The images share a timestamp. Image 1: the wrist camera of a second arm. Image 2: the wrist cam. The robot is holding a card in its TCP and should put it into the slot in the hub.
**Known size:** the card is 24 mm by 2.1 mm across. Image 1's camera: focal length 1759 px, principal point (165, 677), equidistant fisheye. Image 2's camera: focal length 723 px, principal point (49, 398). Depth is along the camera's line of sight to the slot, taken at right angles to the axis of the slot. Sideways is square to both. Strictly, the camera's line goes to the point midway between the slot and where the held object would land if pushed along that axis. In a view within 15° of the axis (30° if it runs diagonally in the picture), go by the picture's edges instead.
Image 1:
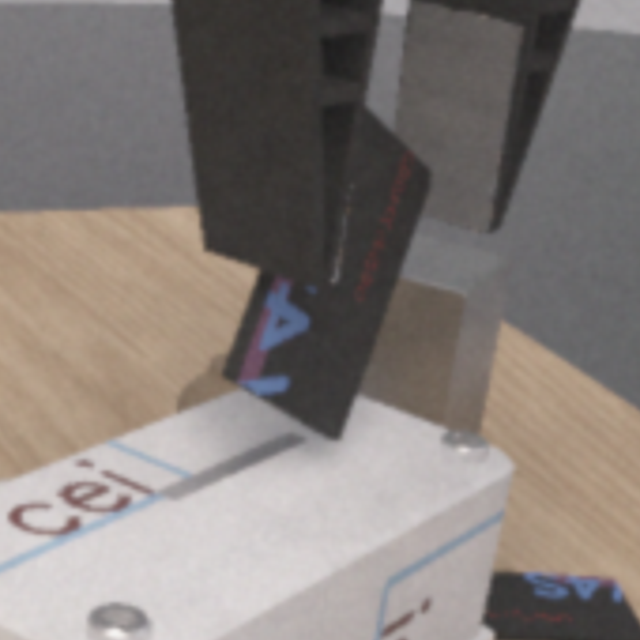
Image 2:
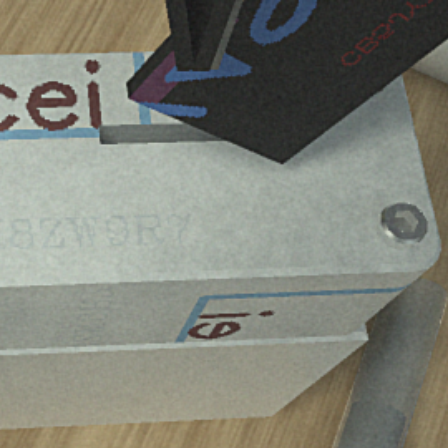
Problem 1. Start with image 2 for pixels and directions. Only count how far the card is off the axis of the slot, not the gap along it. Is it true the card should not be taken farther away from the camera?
No
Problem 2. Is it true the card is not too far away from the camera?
Yes
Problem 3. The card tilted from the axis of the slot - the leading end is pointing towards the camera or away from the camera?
Towards
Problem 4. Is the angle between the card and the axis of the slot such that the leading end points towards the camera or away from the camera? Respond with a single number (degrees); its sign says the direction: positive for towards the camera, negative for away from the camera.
+17.5
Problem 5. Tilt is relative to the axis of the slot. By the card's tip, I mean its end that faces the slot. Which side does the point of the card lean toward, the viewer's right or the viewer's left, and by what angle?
The viewer's left, 25.5°
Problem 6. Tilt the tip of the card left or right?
Right
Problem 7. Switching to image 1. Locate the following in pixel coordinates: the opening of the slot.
(235, 464)
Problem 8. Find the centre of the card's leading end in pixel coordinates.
(283, 411)
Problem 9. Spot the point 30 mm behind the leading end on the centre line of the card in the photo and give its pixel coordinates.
(378, 146)
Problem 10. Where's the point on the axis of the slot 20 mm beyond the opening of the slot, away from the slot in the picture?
(258, 288)
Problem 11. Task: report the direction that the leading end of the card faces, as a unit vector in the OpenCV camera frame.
[-0.34, 0.94, 0.05]
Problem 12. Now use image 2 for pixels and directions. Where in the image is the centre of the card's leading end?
(208, 127)
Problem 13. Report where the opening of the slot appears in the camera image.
(195, 132)
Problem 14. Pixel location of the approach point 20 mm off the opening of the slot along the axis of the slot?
(239, 7)
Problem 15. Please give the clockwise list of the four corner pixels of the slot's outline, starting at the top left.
(98, 125), (288, 120), (291, 139), (100, 144)
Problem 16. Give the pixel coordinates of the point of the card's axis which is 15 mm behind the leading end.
(314, 32)
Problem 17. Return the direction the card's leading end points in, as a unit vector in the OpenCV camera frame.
[-0.53, 0.34, 0.78]
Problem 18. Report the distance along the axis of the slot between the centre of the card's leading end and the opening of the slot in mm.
8.4 mm
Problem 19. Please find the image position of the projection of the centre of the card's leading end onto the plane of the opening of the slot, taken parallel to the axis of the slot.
(192, 170)
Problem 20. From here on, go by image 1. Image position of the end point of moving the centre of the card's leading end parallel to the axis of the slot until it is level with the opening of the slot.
(272, 485)
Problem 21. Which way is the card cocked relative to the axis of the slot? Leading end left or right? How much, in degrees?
Left, 11.9 degrees
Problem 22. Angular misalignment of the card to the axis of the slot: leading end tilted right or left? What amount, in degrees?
Left, 11.9 degrees
